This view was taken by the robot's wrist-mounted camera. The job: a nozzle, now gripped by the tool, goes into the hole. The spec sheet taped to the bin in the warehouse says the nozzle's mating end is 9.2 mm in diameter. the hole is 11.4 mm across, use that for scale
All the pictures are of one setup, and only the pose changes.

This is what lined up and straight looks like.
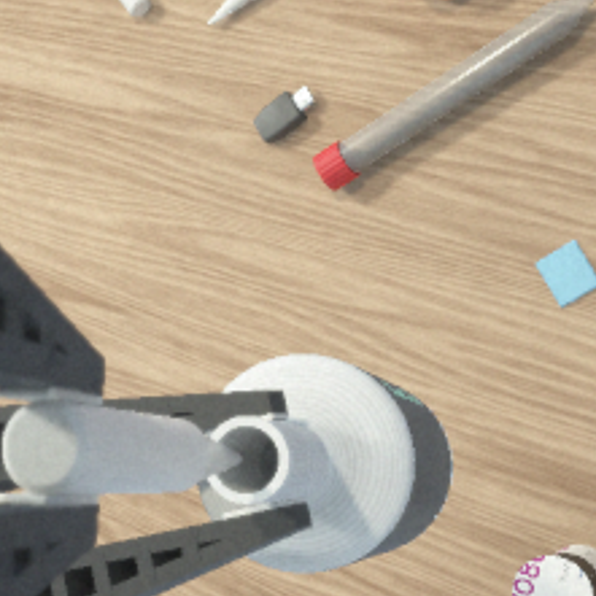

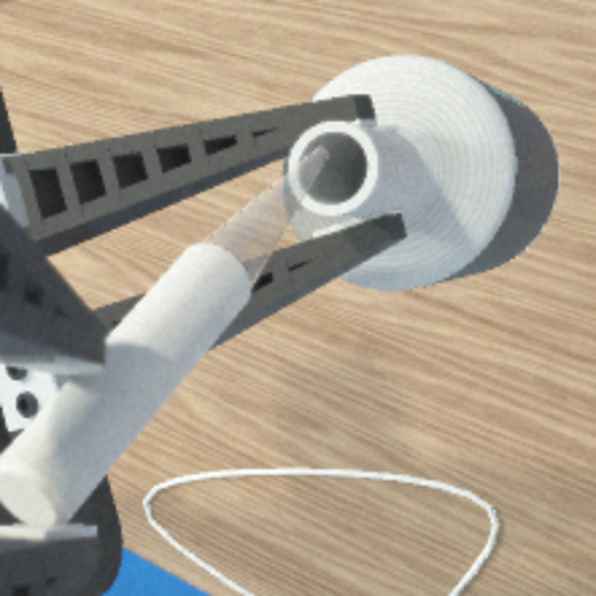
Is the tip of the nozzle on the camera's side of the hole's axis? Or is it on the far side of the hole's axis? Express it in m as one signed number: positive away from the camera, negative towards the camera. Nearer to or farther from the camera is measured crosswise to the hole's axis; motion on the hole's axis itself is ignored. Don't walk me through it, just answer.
-0.0042
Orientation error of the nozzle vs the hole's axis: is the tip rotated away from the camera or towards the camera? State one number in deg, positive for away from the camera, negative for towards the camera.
-7
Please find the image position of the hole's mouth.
(332, 168)
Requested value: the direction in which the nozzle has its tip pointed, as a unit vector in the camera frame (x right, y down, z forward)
[0.55, -0.65, 0.53]
